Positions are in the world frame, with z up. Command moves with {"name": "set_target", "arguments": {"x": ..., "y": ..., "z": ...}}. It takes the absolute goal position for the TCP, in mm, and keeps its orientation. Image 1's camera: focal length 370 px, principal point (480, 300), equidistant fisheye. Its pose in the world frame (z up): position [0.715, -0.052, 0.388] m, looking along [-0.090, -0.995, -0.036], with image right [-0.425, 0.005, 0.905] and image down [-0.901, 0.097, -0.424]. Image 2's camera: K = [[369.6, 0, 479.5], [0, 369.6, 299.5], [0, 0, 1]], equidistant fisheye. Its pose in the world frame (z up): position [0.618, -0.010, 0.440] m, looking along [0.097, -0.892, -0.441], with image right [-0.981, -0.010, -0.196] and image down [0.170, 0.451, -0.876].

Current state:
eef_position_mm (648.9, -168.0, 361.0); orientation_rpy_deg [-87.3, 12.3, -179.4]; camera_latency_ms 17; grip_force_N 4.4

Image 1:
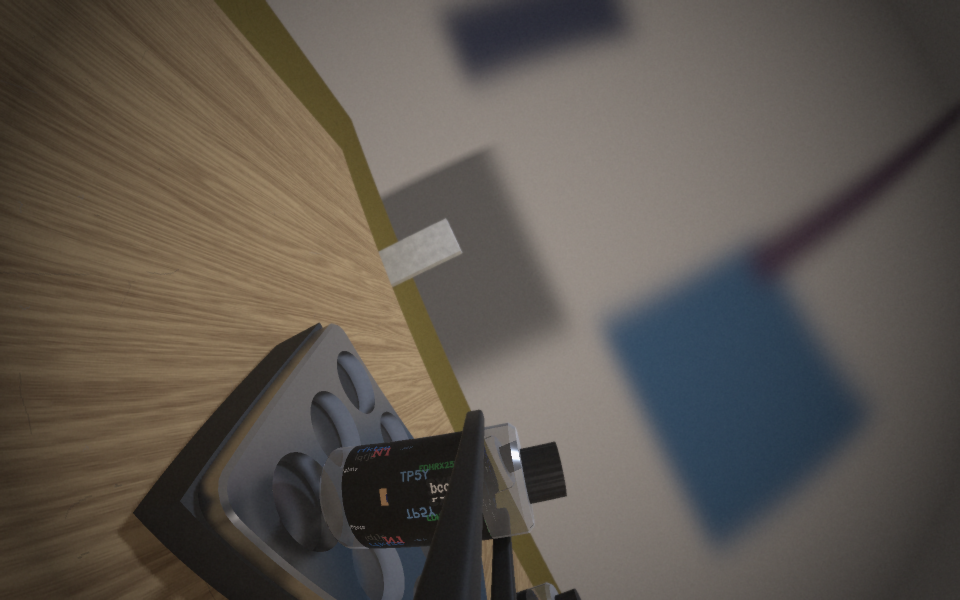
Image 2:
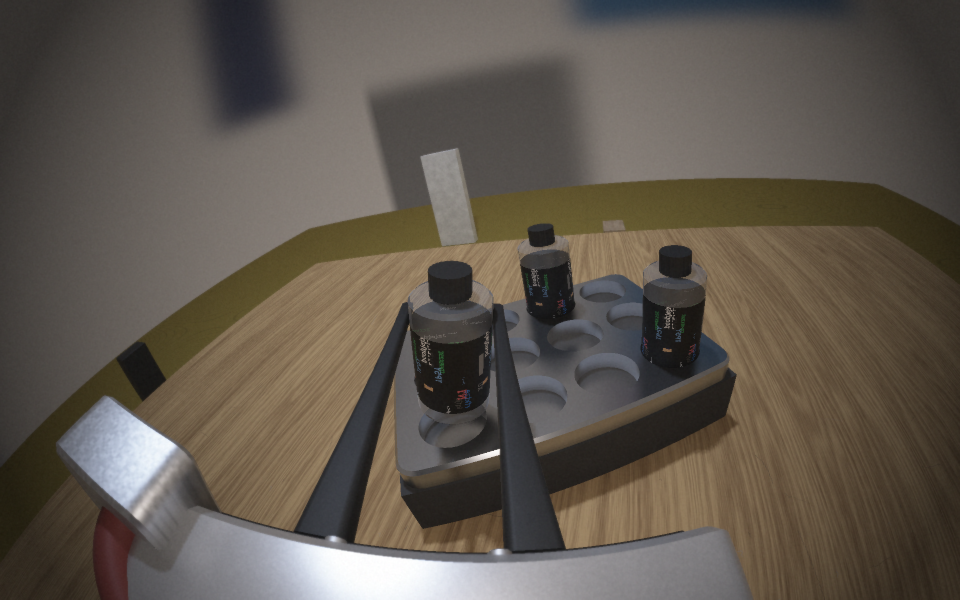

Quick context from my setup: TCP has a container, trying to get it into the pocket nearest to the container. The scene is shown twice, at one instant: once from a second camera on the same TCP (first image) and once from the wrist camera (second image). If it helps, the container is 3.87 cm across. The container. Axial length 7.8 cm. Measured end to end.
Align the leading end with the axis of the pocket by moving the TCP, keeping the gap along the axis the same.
{"name": "set_target", "arguments": {"x": 652.8, "y": -165.3, "z": 361.0}}
